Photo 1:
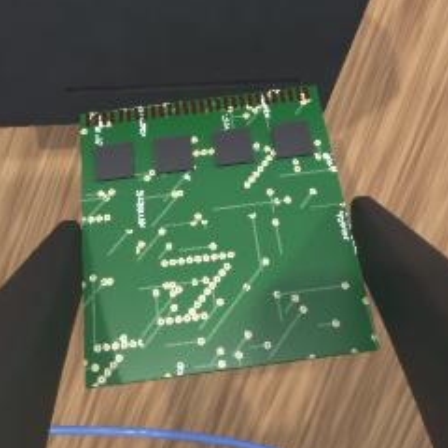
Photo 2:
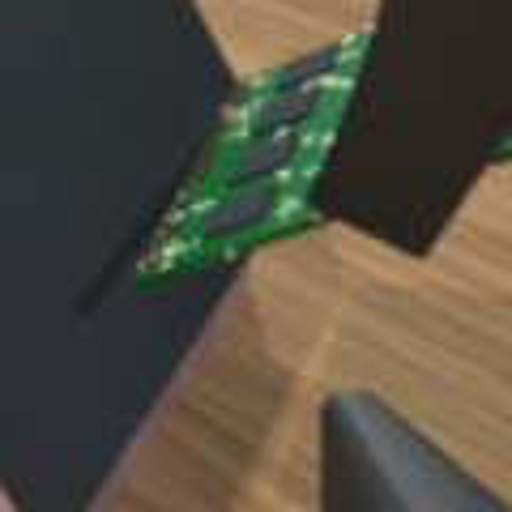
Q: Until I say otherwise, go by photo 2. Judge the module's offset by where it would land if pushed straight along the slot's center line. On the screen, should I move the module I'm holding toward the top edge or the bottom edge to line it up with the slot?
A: bottom

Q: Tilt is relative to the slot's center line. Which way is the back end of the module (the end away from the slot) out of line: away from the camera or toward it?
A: Away from the camera

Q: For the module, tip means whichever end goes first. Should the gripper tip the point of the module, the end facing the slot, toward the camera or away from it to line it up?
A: Away from it

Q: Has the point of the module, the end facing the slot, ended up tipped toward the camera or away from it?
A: Toward the camera

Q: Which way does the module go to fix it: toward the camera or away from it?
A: Toward the camera, 2 mm.

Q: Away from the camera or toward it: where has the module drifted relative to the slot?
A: Away from it

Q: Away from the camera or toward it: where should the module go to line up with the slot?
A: Toward it

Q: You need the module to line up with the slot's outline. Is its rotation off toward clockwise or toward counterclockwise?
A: It's off toward counterclockwise.

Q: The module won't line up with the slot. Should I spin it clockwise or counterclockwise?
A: Spin it 4° clockwise.
